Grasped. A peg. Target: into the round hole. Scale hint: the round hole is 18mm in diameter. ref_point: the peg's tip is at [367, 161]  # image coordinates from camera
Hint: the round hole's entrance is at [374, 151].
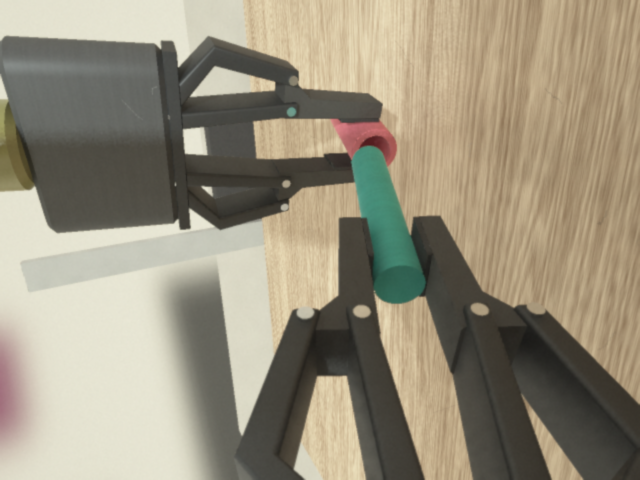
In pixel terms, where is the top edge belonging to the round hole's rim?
[375, 136]
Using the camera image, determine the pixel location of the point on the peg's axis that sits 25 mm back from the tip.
[373, 183]
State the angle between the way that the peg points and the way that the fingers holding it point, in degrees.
0.0
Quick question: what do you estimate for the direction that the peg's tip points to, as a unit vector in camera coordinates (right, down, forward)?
[-0.01, -0.58, 0.82]
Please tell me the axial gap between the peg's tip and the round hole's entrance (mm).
11
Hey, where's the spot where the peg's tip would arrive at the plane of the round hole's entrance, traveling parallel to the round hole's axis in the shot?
[362, 153]
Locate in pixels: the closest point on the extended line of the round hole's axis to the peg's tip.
[380, 160]
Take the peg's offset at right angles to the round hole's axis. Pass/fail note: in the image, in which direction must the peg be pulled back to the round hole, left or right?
Right
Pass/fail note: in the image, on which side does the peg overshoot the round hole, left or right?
Left
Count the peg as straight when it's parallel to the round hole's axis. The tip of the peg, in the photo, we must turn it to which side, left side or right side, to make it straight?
left
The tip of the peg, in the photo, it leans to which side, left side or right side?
right
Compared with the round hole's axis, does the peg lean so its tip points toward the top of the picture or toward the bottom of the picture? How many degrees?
0.1 deg up
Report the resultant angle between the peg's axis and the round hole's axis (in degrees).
8.6
